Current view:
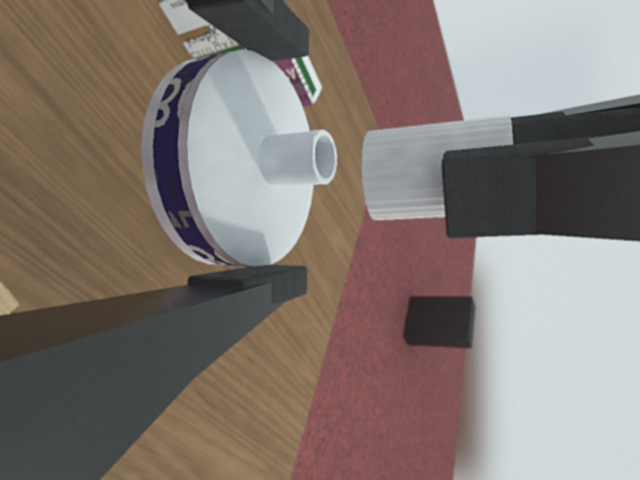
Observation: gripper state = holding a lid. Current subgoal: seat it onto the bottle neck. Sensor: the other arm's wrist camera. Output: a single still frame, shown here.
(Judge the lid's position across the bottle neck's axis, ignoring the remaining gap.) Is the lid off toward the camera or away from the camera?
toward the camera
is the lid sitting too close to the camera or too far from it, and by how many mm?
too close to the camera, 16.0 mm
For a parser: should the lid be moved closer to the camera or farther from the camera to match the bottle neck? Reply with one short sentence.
It should be moved farther from the camera.
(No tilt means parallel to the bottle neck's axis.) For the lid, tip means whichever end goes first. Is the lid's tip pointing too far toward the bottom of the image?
Yes
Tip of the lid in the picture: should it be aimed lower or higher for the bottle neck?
higher
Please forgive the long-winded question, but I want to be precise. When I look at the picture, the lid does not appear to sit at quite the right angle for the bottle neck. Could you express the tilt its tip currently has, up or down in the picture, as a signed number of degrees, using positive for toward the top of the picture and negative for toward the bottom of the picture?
-2°
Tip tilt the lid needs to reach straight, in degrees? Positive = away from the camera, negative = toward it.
+10°
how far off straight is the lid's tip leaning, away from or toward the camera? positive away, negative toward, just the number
-10°
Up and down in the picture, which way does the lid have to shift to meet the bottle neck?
Up
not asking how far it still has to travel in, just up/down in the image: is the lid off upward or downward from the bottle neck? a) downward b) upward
a
